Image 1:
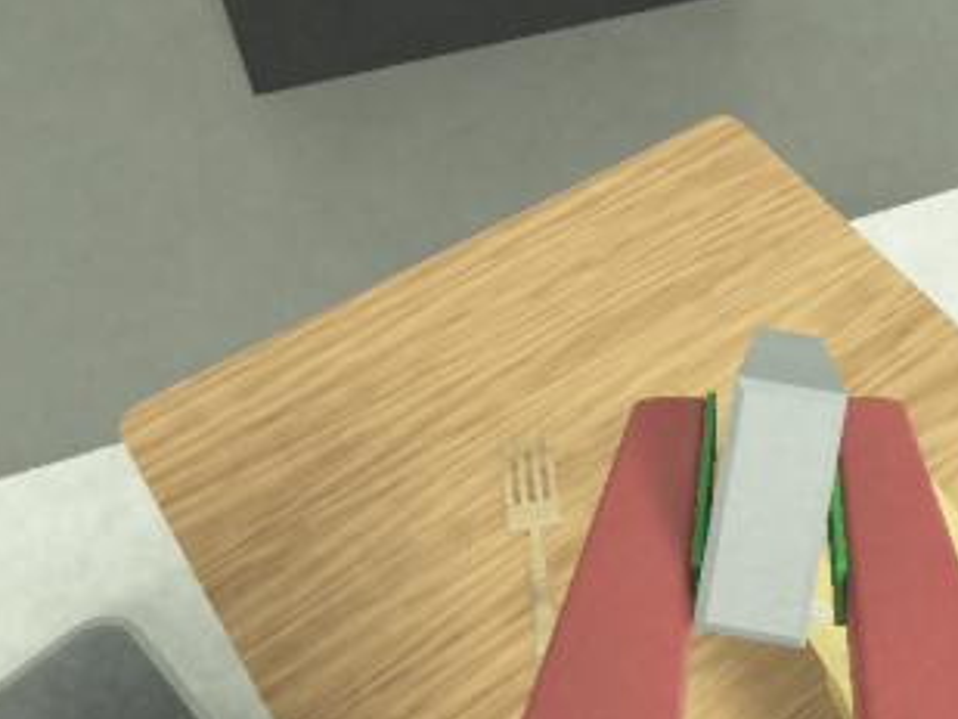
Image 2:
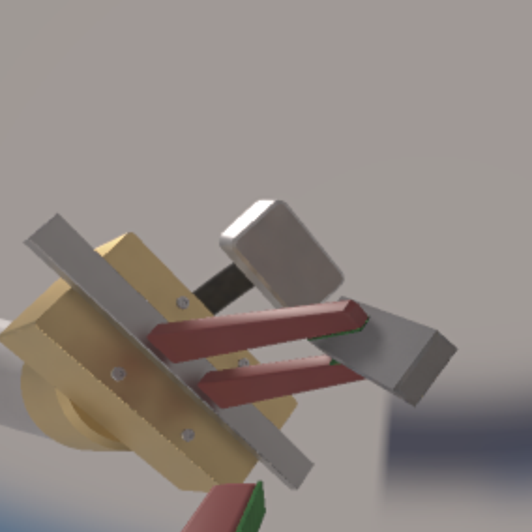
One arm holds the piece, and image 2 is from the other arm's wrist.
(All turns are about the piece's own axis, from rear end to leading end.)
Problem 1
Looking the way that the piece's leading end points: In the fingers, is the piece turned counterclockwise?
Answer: no
